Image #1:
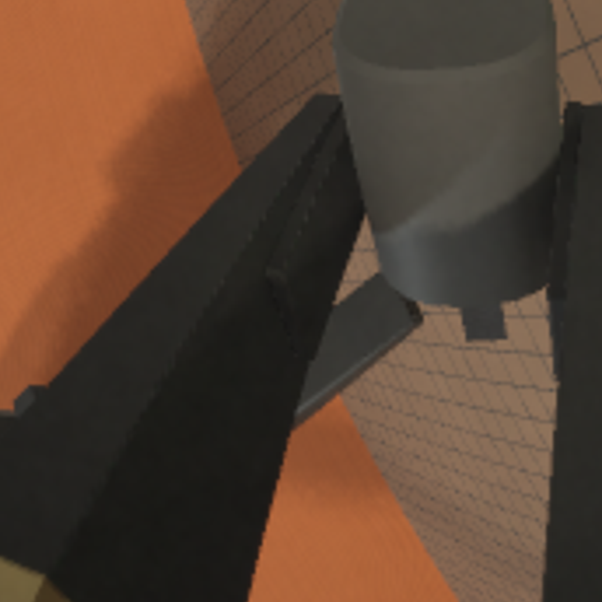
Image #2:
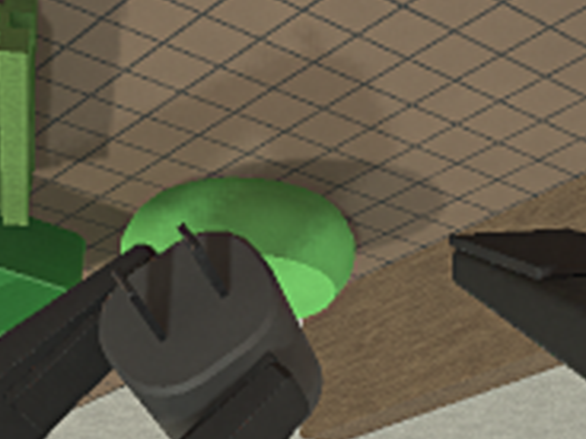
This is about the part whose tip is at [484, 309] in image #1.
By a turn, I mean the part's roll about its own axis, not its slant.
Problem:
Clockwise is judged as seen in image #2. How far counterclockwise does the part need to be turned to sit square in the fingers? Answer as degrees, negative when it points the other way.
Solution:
9.5
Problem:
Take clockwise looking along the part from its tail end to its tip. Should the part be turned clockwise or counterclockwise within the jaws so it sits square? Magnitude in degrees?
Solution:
clockwise, 9.5°
